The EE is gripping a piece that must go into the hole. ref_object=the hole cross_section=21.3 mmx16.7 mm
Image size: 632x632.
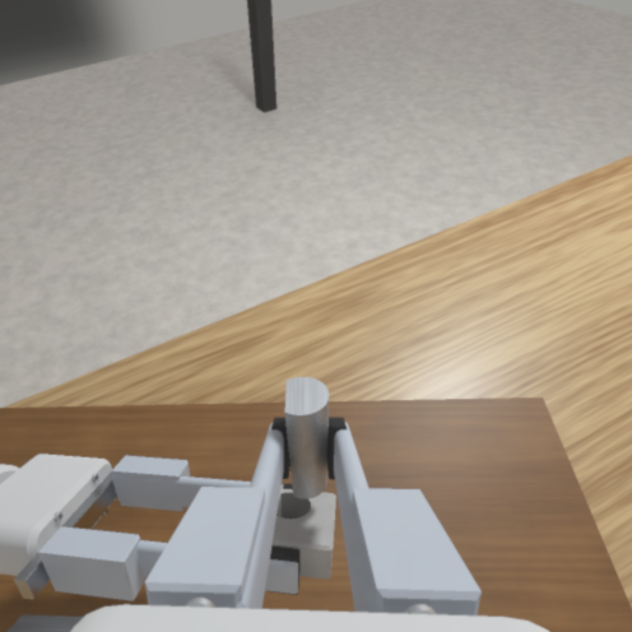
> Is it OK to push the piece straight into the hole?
No. Tilt the piece's back end 3.1 deg to the right and 19.9 deg away from the viewer, pivoting on its tip. Twist it 5.7 deg clockwise, as seen from its back end. Shift the piece 7.5 mm to the left and 1.4 mm toward the viewer. Then slide it straight in.
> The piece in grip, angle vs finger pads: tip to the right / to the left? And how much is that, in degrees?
1.5 deg right
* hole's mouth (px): (290, 505)
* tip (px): (305, 480)
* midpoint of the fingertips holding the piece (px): (308, 442)
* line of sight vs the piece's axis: 34.5 deg
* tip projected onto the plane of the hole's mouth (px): (305, 503)
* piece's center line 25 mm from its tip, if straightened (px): (307, 436)
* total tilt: 20.2 deg
